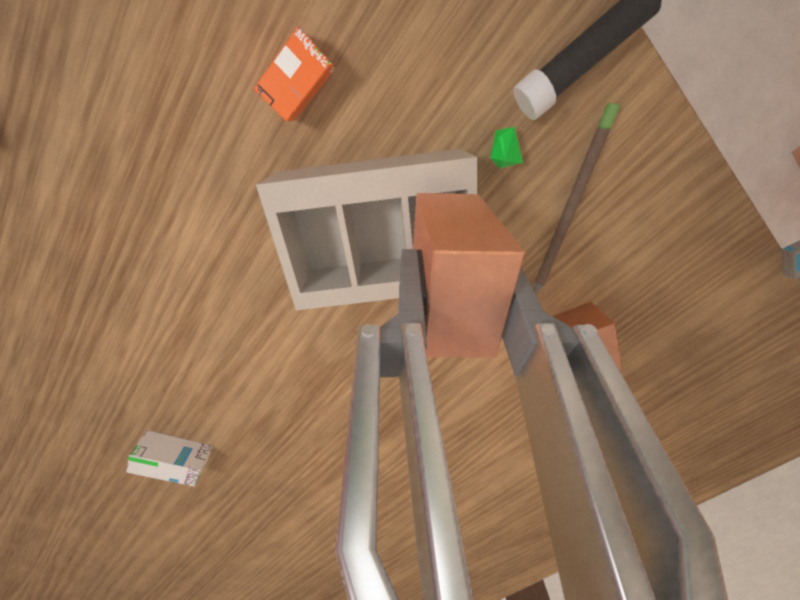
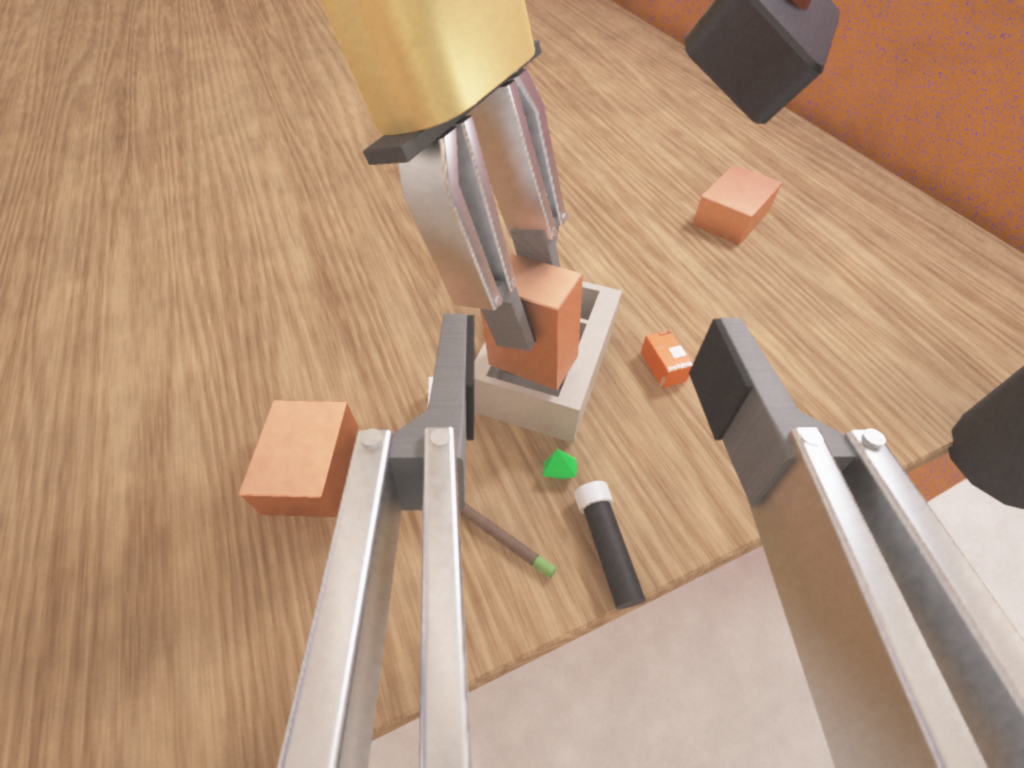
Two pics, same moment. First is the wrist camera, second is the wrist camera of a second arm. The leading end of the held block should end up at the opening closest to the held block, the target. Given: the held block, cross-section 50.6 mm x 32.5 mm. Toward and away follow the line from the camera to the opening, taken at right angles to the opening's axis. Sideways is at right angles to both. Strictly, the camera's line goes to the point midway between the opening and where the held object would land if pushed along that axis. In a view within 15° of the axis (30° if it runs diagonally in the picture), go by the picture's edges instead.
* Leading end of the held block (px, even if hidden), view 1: [442, 238]
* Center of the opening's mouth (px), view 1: [439, 237]
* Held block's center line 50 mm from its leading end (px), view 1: [458, 284]
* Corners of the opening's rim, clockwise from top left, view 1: [407, 196], [467, 189], [468, 273], [415, 279]
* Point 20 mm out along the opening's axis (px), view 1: [445, 249]
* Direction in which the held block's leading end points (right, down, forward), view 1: [-0.04, -0.56, 0.83]
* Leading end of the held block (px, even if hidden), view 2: [533, 361]
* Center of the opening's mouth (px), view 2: [529, 368]
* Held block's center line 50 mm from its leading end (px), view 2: [530, 305]
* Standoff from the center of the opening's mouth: 8 mm
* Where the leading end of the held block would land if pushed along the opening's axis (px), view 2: [533, 369]
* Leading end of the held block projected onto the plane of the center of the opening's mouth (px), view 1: [439, 233]
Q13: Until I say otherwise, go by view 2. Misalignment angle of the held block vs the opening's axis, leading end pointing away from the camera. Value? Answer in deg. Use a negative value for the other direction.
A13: -2
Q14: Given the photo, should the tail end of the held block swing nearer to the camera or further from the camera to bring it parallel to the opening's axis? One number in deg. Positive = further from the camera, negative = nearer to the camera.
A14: -2
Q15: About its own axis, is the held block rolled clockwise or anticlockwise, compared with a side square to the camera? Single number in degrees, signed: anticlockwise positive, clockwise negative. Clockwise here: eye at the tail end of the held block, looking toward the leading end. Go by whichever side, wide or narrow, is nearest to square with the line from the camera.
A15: -29
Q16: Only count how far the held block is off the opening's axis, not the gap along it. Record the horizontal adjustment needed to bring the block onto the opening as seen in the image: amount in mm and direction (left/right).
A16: 2 mm left
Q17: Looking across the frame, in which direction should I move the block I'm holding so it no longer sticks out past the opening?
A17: To the left.
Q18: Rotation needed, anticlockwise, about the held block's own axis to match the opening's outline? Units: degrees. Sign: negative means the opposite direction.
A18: 8
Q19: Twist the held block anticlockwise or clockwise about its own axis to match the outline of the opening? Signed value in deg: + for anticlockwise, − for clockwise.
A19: 8
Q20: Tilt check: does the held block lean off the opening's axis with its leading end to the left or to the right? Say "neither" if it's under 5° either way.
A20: neither
